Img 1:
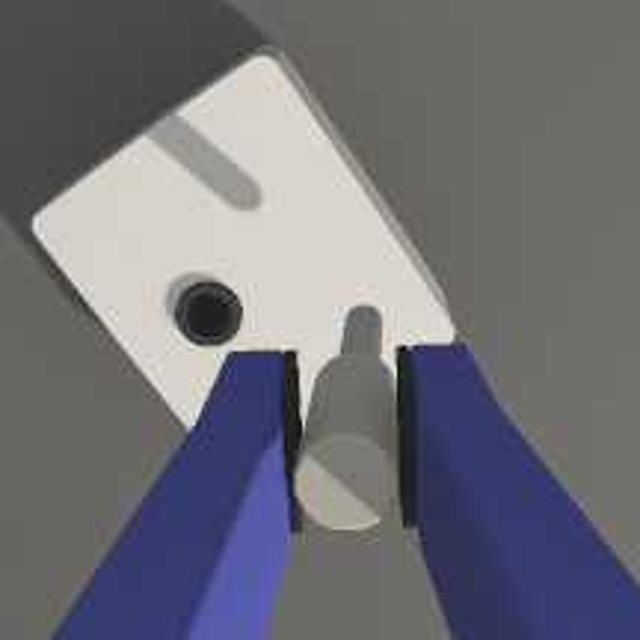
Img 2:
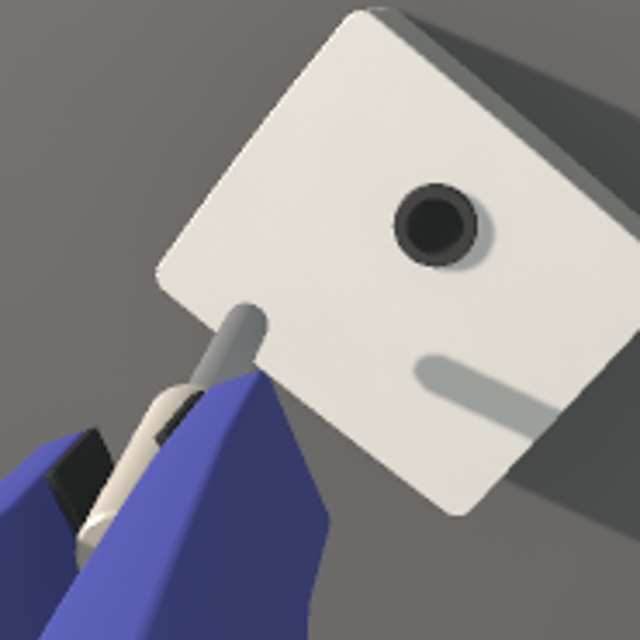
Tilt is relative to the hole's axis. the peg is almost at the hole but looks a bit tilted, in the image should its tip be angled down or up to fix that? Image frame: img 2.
its tip should be angled down.

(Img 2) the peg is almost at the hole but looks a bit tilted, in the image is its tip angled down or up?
its tip is angled up.

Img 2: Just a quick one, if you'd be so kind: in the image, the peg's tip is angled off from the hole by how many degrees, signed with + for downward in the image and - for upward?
-4°

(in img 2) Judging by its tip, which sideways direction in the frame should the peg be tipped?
Right

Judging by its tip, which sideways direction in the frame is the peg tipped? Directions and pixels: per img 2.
Left

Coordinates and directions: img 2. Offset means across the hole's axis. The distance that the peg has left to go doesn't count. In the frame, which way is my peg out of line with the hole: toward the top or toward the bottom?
bottom

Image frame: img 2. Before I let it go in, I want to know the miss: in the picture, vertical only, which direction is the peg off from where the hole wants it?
Down

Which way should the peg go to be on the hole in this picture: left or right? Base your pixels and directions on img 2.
right

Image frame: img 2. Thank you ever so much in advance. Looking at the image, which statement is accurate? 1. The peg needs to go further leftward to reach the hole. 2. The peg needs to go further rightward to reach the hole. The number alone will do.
2
